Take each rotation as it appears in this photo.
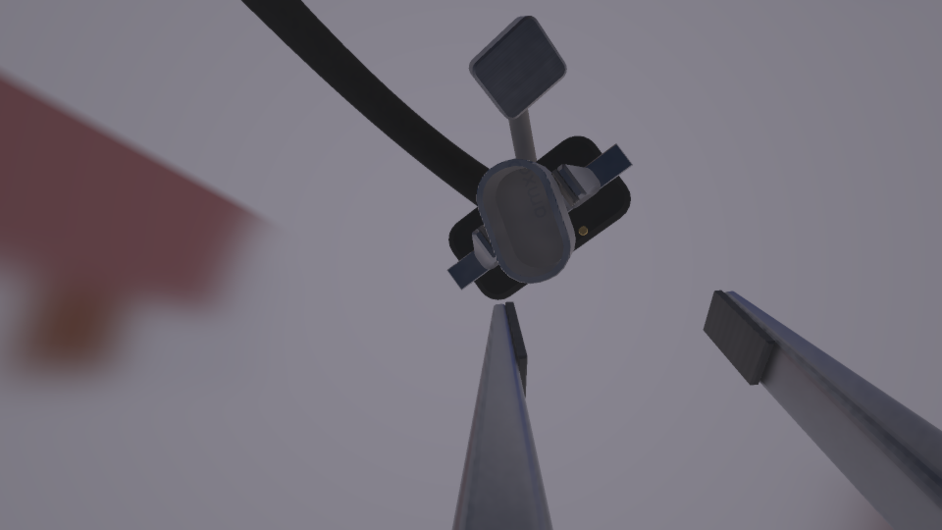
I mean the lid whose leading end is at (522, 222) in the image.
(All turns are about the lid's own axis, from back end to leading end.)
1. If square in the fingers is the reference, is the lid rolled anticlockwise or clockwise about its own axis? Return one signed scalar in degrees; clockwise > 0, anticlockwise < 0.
17
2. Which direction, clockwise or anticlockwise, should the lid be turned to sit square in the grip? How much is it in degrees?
anticlockwise, 17°
